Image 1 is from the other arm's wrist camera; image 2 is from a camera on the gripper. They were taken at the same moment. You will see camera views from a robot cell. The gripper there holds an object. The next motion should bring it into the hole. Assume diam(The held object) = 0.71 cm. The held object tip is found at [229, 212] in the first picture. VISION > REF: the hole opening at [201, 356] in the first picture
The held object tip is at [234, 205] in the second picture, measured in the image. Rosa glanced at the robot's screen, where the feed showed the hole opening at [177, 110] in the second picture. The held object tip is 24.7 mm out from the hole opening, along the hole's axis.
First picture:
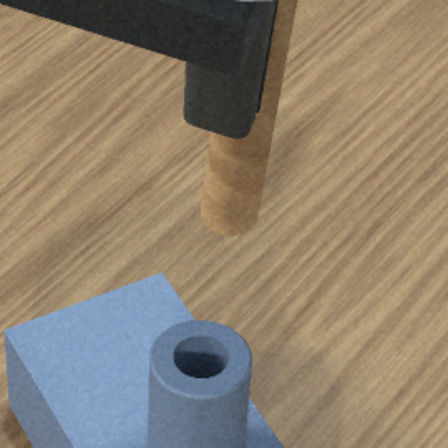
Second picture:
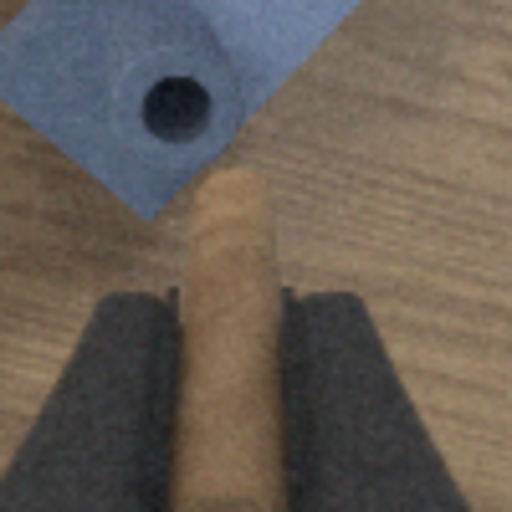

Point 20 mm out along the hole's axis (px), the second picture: [194, 171]
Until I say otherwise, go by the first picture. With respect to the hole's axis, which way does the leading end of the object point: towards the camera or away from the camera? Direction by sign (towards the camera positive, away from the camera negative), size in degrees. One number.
-8
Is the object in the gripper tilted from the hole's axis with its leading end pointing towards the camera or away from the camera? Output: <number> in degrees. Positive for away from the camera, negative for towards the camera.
8
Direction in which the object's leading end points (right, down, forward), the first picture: [-0.13, 0.58, 0.80]
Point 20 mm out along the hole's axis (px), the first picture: [206, 252]
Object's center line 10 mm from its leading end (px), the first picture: [237, 162]
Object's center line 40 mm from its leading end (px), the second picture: [228, 482]
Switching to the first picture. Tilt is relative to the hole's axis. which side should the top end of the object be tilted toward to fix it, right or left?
left
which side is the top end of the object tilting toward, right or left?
right
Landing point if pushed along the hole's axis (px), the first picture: [220, 343]
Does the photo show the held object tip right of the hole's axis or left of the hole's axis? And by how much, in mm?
Right, 2 mm
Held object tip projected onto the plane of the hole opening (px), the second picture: [207, 125]
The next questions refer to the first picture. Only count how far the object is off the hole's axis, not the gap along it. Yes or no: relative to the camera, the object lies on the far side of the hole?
Yes
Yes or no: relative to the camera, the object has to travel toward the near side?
Yes
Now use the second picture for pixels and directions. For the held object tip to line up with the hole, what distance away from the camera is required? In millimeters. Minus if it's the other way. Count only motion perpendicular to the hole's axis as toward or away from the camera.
-2
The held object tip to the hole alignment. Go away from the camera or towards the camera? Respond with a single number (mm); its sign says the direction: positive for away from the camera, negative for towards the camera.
-2
